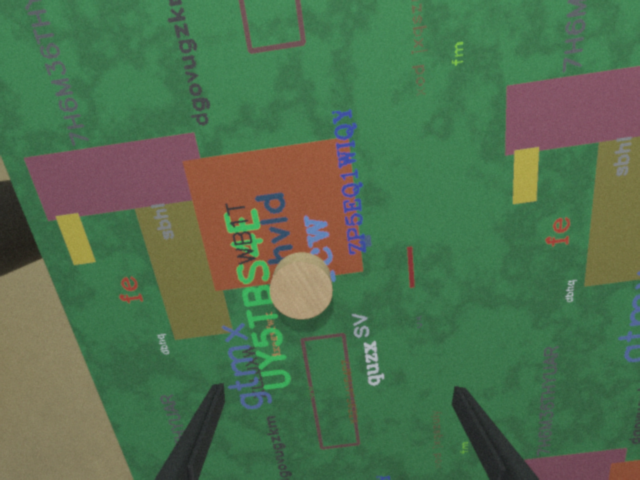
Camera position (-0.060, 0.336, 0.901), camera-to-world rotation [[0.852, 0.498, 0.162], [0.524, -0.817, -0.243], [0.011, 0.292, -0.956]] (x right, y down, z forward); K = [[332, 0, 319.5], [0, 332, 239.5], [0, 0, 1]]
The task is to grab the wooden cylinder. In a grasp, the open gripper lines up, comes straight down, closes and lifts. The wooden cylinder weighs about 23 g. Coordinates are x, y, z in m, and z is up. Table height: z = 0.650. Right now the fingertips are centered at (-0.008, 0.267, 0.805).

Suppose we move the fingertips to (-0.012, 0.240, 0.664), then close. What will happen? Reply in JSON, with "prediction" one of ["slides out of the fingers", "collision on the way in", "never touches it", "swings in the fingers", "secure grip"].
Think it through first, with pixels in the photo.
Open fingertips: (252, 281) and (356, 283)
Their height above the table: 0.014 m
Way in: clear.
The fingers overlap it by 0.007 m from their tips.
Width at the pads: 0.046 m
Once gripped, the pads press on it head-on.
Weight: about 23 g
Center of mass: (301, 285), 0.005 m horizontally from the middle of where it's gripped
The pads can hold that.
Answer: {"prediction": "secure grip"}
